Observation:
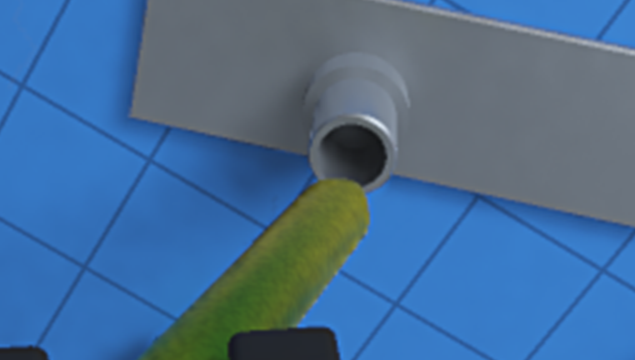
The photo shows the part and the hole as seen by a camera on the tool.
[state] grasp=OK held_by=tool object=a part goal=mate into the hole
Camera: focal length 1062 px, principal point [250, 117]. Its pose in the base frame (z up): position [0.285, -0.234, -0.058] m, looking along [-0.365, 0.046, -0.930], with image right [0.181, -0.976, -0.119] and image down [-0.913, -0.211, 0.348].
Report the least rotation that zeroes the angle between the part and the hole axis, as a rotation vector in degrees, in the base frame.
[15, -1, 0]
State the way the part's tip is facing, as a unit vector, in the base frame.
[-0.02, -0.26, -0.96]
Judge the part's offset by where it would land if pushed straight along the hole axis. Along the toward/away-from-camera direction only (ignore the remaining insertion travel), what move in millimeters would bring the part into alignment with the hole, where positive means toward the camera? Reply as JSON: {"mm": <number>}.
{"mm": 1}
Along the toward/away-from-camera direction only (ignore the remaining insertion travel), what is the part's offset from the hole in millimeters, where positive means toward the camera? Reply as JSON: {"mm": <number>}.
{"mm": -1}
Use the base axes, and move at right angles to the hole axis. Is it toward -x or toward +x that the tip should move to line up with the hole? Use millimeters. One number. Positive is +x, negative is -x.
1
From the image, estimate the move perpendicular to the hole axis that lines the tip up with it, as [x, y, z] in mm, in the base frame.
[0.9, -0.1, 0.0]
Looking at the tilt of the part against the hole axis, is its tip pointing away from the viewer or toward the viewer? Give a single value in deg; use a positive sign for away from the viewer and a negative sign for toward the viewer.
3
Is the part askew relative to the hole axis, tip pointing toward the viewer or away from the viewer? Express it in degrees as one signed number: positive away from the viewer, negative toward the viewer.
3
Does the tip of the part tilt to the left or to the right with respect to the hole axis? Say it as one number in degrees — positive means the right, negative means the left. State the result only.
15
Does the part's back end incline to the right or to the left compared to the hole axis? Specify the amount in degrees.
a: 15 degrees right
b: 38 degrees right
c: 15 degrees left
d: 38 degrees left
c
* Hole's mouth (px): [351, 156]
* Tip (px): [346, 199]
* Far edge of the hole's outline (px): [349, 188]
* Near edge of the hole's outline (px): [354, 124]
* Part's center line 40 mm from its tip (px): [228, 335]
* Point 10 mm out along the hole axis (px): [349, 185]
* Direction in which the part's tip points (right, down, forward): [0.37, -0.26, 0.89]
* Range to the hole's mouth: 15.2 cm
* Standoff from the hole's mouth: 13 mm
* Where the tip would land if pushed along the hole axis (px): [349, 161]
